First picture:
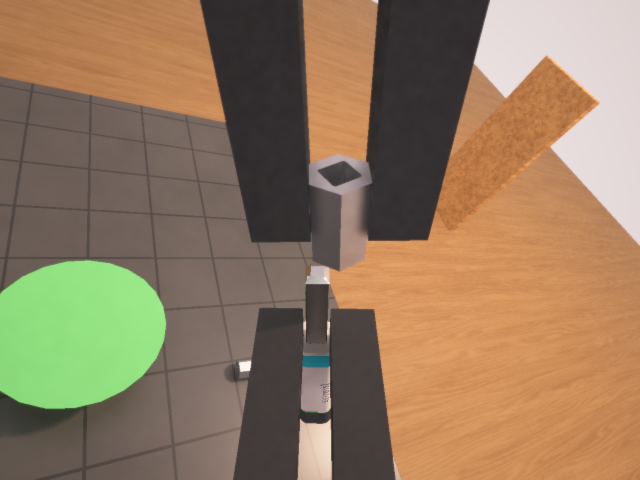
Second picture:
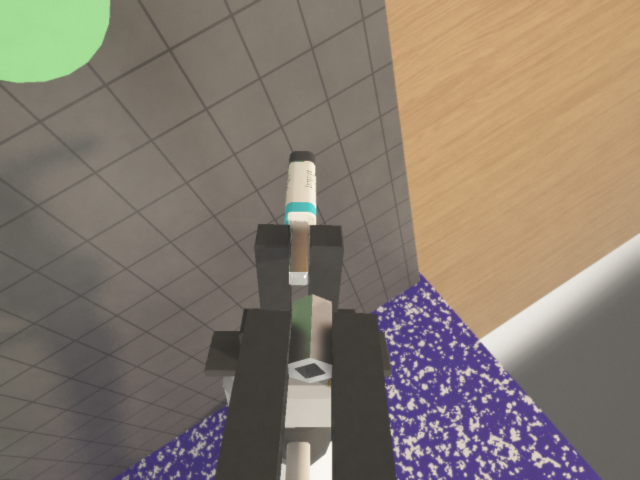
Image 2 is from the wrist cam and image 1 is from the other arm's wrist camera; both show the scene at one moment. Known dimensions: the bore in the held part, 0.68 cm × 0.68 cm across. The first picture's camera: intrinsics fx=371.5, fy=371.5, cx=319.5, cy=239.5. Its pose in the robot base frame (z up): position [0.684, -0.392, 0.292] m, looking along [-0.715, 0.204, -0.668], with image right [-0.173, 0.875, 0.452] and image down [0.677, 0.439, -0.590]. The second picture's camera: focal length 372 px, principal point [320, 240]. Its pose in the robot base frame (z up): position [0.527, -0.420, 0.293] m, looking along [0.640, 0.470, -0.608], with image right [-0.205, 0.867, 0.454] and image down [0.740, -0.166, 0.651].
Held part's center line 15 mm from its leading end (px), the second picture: [311, 348]
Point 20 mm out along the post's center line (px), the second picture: [296, 330]
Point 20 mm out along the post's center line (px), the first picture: [318, 211]
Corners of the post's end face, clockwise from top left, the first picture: [307, 263], [327, 264], [327, 278], [307, 278]
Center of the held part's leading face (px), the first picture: [338, 250]
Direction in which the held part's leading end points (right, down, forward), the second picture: [0.02, -0.67, 0.74]
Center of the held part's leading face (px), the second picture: [312, 307]

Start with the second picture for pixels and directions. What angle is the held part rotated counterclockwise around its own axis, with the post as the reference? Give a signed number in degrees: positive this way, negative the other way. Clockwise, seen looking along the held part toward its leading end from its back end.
31

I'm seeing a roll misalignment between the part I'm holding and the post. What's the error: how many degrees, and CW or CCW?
31° CCW

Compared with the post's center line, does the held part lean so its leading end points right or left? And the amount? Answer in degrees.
2° right

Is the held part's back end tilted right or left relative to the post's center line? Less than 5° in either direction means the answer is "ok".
ok

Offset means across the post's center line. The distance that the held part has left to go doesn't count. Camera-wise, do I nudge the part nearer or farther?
nearer

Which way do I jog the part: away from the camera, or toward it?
toward
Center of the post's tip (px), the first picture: [317, 271]
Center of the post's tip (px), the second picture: [298, 281]
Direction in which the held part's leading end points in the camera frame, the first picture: [0.02, 0.71, 0.70]
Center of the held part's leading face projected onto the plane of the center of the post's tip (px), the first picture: [336, 277]
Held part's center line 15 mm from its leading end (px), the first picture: [338, 201]
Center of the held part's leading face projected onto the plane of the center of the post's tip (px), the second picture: [312, 285]

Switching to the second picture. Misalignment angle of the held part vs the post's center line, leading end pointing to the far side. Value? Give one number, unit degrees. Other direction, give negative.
-2
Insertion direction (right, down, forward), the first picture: [-0.01, 0.73, 0.68]

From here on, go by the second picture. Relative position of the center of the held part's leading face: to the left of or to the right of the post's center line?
Right

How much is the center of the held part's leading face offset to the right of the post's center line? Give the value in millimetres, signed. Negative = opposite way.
4.9
